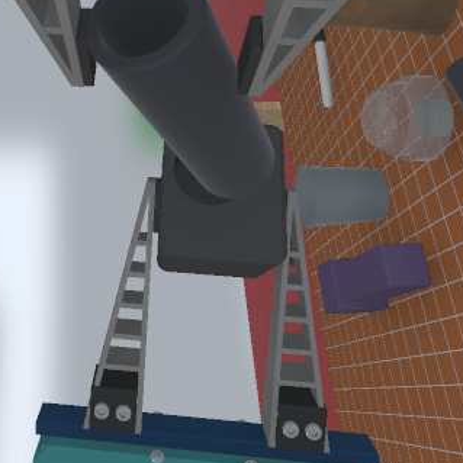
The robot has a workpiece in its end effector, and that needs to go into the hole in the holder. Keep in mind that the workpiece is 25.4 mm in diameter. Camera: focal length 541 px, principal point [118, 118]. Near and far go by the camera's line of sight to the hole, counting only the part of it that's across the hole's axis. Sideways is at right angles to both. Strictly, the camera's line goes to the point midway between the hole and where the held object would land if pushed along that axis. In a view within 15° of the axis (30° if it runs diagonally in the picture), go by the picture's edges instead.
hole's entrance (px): [210, 168]
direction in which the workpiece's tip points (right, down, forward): [0.40, 0.42, 0.82]
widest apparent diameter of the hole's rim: 75 px
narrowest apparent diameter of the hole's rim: 70 px
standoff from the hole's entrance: 16.3 mm
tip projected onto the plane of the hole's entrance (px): [226, 175]
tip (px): [233, 160]
